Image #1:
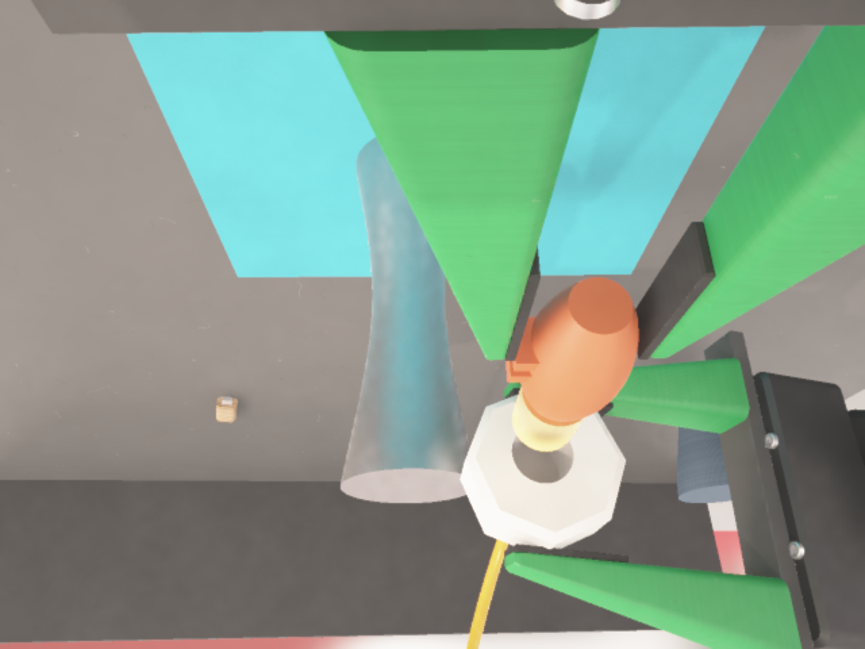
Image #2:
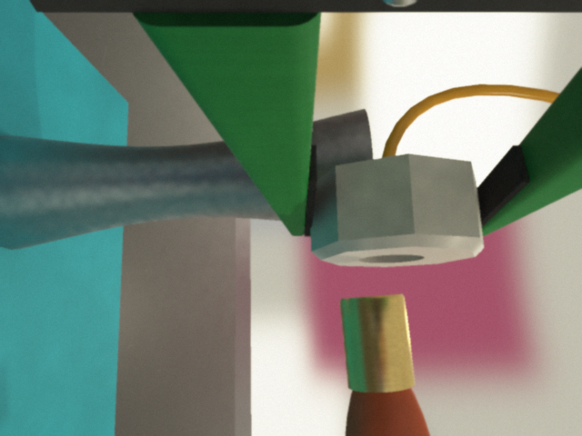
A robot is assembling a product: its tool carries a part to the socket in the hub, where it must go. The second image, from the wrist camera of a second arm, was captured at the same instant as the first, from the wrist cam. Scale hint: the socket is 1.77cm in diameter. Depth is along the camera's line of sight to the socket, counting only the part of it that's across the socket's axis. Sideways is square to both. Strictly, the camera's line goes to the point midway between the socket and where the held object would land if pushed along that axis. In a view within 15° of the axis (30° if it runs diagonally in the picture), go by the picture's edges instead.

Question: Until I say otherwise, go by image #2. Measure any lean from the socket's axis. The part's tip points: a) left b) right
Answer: a

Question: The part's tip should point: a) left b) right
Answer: b

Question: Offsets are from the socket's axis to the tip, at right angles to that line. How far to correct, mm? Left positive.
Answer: -5.8 mm

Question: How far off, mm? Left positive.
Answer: 5.8 mm

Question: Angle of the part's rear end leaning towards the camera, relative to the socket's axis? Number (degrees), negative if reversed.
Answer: -3

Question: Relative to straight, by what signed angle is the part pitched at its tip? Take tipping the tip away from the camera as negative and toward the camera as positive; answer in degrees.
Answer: +3°
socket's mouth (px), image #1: (542, 452)
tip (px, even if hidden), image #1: (543, 421)
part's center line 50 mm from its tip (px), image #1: (580, 346)
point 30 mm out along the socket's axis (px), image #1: (565, 413)
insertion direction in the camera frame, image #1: [-0.04, 0.50, 0.87]
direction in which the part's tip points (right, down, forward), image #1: [0.00, 0.44, 0.90]
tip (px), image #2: (371, 296)
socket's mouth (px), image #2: (390, 259)
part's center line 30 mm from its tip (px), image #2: (384, 413)
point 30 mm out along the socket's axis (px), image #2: (398, 374)
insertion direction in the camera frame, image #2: [-0.01, -0.97, 0.22]
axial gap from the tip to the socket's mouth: 9.9 mm
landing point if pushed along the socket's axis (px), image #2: (369, 260)
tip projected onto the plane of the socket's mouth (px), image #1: (536, 433)

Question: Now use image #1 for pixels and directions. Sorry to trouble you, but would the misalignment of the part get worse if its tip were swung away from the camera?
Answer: Yes
